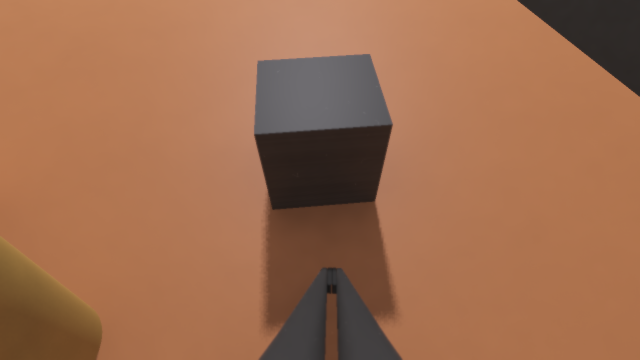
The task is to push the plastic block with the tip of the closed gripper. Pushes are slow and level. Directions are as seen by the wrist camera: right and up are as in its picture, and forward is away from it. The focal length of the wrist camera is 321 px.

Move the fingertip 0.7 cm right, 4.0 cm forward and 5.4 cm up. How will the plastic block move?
It slides, and turns counterclockwise by about 15° (seen from above).

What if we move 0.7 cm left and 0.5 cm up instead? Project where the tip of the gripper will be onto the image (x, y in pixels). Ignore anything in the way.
[317, 260]
